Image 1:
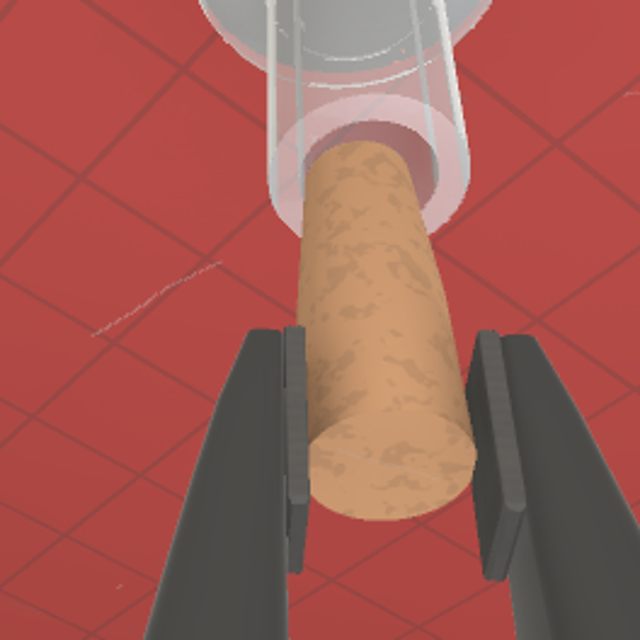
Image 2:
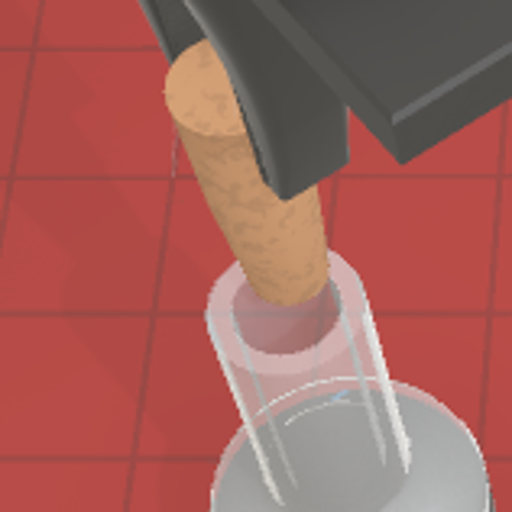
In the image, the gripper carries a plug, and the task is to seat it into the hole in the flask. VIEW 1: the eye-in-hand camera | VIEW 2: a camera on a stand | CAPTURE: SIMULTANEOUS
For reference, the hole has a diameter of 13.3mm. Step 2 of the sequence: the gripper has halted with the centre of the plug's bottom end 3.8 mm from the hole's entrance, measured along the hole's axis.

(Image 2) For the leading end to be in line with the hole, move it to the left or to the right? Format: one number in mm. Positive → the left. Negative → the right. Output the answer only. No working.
1.7

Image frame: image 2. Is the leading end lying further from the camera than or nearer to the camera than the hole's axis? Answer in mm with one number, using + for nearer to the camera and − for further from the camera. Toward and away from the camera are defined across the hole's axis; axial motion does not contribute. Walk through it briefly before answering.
Image 2: leading end at [289, 271], hole at [285, 308]
Image 1: leading end at [356, 183], hole at [368, 178]
Let g be the gap along the axis, d the offset away from image 2's camera, and s the offset to the right in image 2
s ≈ 1.7 mm
In image 2 it looks 4.0 mm out along the axis: 0.6 g + 0.8 d = 4.0
In image 1 it looks 0.3 mm out along the axis: 0.61 g - 0.37 d - 0.7 s = 0.3
Solving: g = 3.8 mm, d = 2.2 mm
Final answer: -2.2

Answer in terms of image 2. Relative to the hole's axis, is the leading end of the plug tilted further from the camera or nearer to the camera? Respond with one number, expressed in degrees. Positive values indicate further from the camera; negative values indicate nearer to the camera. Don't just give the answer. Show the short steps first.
Leading end at [289, 271]
30 mm back along its center line: [235, 110]
If it were straight, that would be at [235, 104]
The difference has a component of 6.1 px nearer to the camera
At about 7.38 px/mm, that's 6.1 / 7.38 = 0.8 mm
Its back end leans asin(0.8 / 30) = 2° that way, so its leading end points further from the camera
Final answer: 2
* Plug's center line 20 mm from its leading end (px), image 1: [373, 335]
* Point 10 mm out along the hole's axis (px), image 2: [269, 257]
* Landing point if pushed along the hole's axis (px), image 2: [295, 290]
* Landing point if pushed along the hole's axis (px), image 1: [355, 158]

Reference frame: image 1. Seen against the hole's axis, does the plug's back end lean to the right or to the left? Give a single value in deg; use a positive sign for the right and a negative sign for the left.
1

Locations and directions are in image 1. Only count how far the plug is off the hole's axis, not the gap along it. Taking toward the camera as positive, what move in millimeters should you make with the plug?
-2.5 mm
